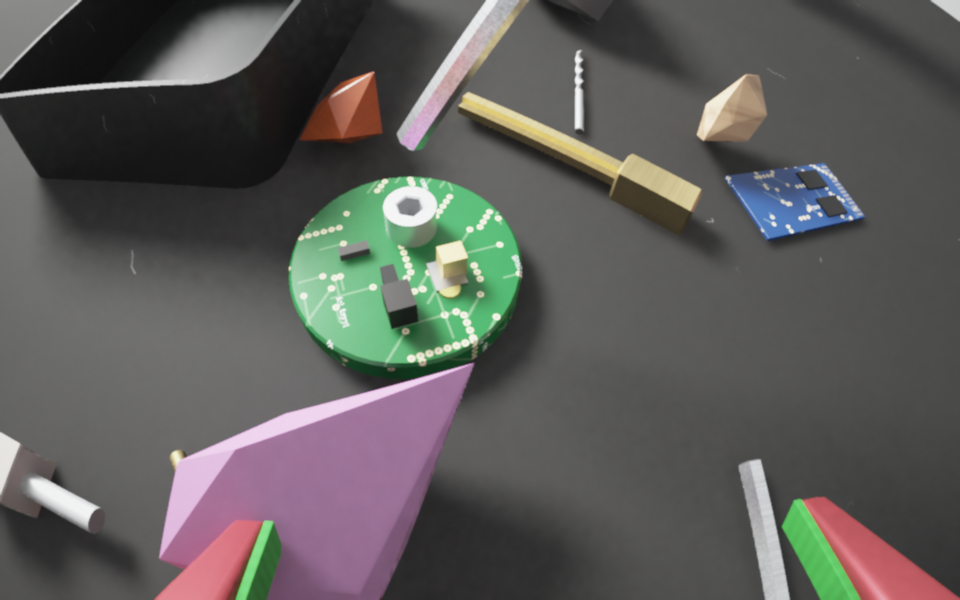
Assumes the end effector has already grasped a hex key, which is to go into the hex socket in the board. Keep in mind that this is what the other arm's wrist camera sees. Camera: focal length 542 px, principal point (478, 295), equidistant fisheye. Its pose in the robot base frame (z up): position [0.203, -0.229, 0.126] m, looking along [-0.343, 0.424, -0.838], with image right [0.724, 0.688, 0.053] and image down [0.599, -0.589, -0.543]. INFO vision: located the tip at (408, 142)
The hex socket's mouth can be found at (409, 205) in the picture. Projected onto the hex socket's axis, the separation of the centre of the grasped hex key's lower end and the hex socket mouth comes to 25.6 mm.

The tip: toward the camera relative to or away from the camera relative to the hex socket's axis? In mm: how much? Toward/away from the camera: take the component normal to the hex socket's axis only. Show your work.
Tip at (408, 142), hex socket at (409, 205)
Gap along the axis ≈ 25.6 mm
Pushed straight in, it lands at (412, 216)
Its miss has a component of 10.7 px toward the camera
Scale that way ≈ 2.81 px/mm
Offset = 10.7 / 2.81 = 3.8 mm
So: 3.8 mm toward
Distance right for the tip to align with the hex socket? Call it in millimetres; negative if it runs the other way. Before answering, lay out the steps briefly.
Tip at (408, 142), hex socket at (409, 205)
Gap along the axis ≈ 25.6 mm
Pushed straight in, it lands at (412, 216)
Its miss has a component of 2.2 px right
Scale that way ≈ 3.78 px/mm
Offset = 2.2 / 3.78 = 0.6 mm
So: -0.6
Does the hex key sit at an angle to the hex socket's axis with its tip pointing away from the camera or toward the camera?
Toward
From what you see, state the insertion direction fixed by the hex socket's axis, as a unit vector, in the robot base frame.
[0.00, 0.00, -1.00]
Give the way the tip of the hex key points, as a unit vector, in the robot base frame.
[-0.24, -0.49, -0.84]
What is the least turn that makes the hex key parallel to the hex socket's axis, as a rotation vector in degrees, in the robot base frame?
[29, -14, 0]
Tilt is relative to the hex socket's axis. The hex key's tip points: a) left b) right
a
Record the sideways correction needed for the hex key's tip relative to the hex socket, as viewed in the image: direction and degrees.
Right, 32°
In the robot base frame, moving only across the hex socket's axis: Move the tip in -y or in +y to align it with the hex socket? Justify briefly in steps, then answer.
Move right ≈ -0.6 mm, along [0.63, 0.77, 0.00]
Move away from the camera ≈ 3.8 mm, along [-0.77, 0.63, 0.00]
y: -0.6 × 0.77 + 3.8 × 0.63 = 1.9 mm
So: +y
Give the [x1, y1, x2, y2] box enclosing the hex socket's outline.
[397, 196, 422, 215]
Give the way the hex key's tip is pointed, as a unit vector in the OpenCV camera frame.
[-0.55, 0.60, 0.58]
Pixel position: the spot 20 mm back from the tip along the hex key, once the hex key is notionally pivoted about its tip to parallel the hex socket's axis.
(405, 69)
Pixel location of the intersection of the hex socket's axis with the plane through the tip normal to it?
(405, 132)
